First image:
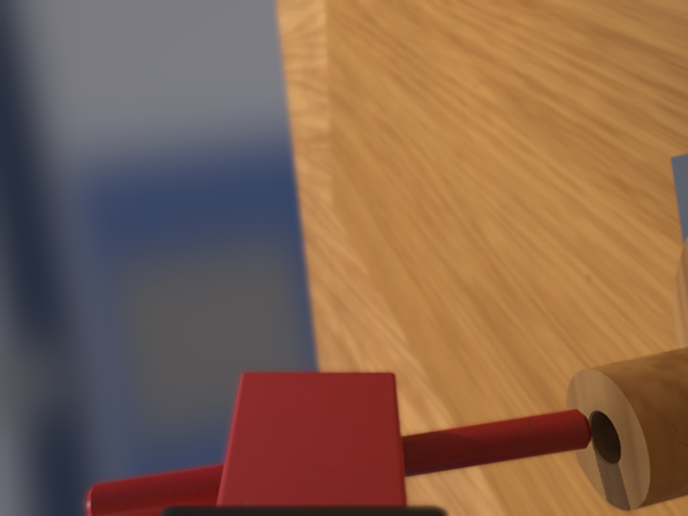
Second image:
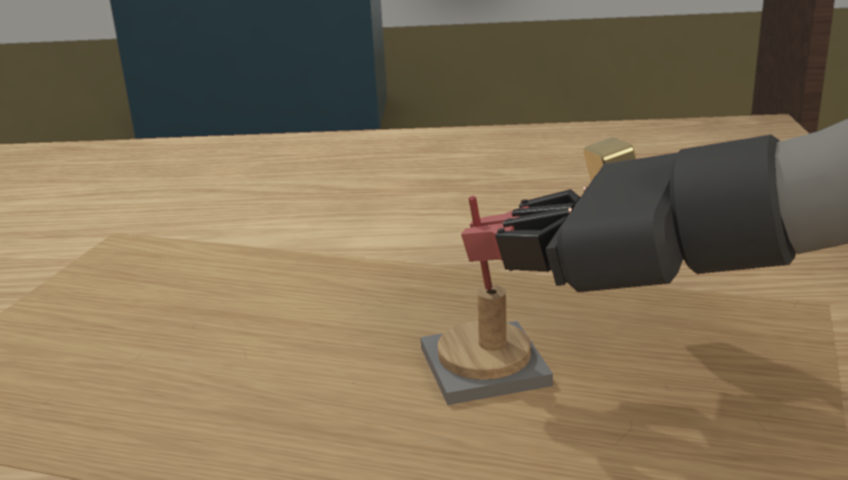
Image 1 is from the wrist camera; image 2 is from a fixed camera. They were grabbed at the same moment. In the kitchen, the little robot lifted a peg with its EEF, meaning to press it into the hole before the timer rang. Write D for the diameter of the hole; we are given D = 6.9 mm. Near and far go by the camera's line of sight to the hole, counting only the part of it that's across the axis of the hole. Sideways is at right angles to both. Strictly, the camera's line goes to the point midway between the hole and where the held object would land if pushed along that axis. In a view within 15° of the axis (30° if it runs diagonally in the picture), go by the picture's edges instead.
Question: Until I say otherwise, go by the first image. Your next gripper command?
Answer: Swing the peg's rear end 4.0 deg toward the bottom of the picture and 7.1 deg to the near side, pivoting on its tip. Shift the peg 2 mm toward the bottom of the picture and 1 mm to the near side. Then guide it straight in.
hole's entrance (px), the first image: [604, 438]
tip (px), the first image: [585, 427]
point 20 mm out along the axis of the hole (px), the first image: [464, 471]
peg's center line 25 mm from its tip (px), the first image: [402, 456]
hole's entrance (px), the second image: [491, 291]
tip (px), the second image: [488, 288]
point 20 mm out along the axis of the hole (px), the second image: [491, 263]
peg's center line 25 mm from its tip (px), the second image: [482, 254]
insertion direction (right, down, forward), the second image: [0.05, 0.90, 0.43]
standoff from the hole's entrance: 2 mm
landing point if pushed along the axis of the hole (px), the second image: [488, 290]
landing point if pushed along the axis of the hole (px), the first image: [596, 425]
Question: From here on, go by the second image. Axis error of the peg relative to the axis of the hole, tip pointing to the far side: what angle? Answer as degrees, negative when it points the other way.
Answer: 1.0
